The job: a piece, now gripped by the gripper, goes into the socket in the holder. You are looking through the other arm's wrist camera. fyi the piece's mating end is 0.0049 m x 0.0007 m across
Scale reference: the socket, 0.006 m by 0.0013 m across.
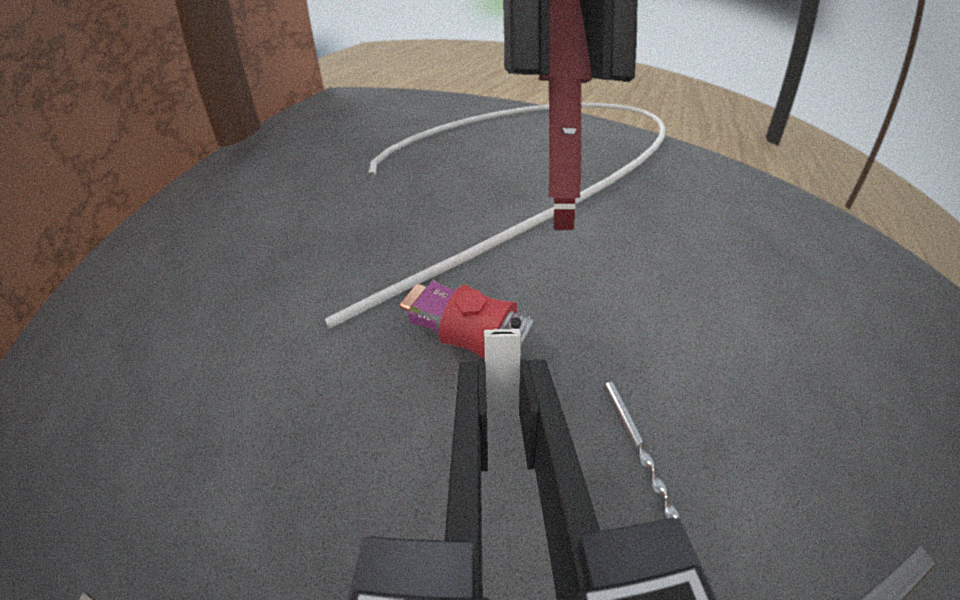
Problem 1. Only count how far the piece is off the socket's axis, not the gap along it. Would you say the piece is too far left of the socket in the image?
No

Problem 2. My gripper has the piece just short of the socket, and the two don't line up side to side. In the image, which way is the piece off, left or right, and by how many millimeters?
Right, 15 mm

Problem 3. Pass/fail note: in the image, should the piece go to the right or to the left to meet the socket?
To the left

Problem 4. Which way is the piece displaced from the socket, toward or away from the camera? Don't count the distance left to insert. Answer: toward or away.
toward

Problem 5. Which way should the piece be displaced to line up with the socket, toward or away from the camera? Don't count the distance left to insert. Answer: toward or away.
away

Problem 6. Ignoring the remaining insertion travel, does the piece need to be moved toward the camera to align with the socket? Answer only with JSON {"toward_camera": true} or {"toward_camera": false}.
{"toward_camera": false}

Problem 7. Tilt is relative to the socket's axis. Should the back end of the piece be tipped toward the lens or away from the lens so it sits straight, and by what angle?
Away from the lens, 4°
